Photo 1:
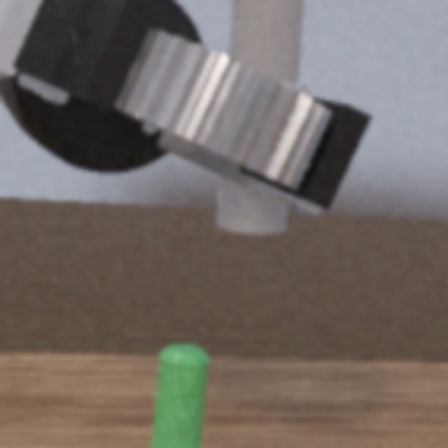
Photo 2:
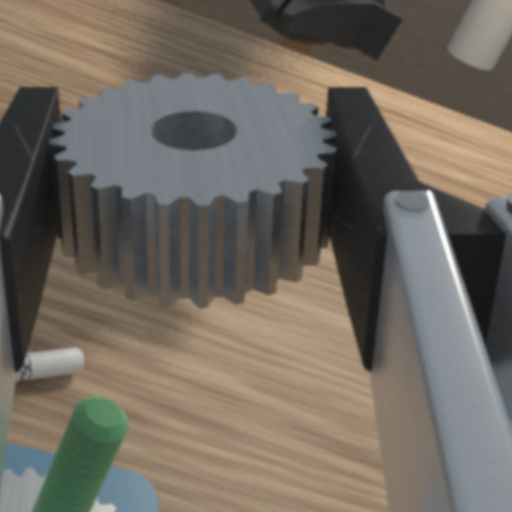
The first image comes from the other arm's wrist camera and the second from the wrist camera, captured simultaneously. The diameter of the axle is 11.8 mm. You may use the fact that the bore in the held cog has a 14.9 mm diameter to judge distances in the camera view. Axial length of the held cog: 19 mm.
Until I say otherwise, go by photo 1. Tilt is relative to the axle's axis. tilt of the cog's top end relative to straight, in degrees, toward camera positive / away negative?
-7°

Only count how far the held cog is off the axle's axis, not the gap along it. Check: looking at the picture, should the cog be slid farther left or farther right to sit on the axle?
Farther right

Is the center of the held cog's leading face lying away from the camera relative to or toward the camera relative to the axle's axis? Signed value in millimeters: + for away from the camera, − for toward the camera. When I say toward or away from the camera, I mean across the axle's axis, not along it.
-0.6

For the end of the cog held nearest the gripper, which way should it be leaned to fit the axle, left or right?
left

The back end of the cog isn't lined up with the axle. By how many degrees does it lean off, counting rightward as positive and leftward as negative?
+19°
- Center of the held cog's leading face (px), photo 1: (199, 145)
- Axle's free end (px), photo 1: (185, 348)
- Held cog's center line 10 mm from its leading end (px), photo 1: (217, 106)
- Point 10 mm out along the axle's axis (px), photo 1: (189, 308)
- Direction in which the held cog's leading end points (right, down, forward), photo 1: [-0.41, 0.91, 0.05]
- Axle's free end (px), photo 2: (104, 411)
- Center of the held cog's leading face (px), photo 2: (193, 222)
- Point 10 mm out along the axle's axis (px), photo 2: (119, 376)
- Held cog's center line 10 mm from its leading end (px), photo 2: (193, 174)
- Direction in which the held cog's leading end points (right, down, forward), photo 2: [0.00, 0.90, 0.45]
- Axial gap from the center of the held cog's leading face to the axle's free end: 48.5 mm
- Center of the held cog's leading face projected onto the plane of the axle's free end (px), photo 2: (110, 412)
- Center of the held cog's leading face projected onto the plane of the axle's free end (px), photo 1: (180, 349)
